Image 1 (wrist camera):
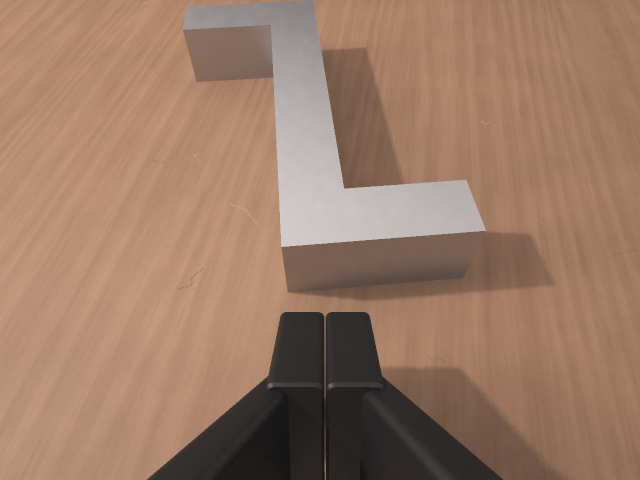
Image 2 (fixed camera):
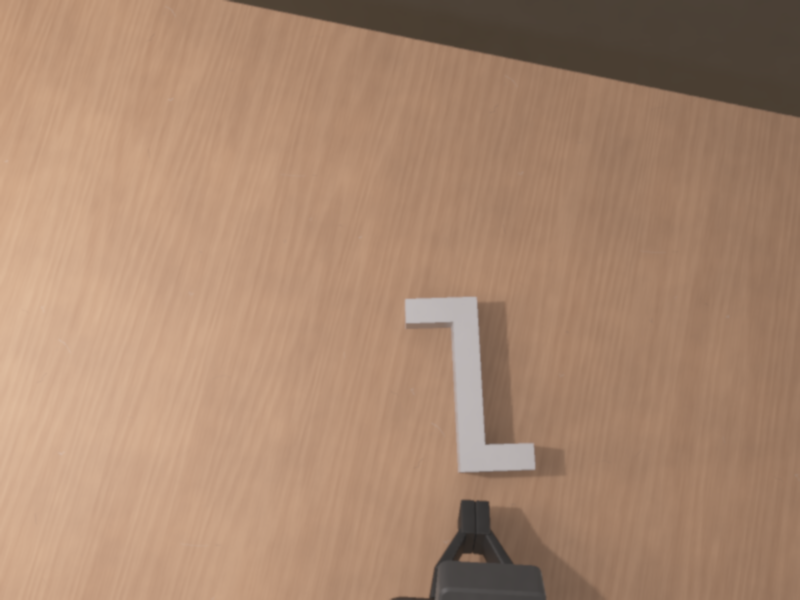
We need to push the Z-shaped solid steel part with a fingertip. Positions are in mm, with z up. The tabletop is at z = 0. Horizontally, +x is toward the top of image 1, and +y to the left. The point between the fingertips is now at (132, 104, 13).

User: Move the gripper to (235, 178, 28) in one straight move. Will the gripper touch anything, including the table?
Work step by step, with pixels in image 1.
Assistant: Path of the gripper's tip: (325, 362) to (100, 46)
Height above the table: 13 mm to 28 mm
After 25 mm, a finger hits the Z-shaped solid steel part at (281, 246).
Answer: Yes

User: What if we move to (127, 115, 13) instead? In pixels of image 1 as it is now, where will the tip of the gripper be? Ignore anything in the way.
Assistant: (274, 385)
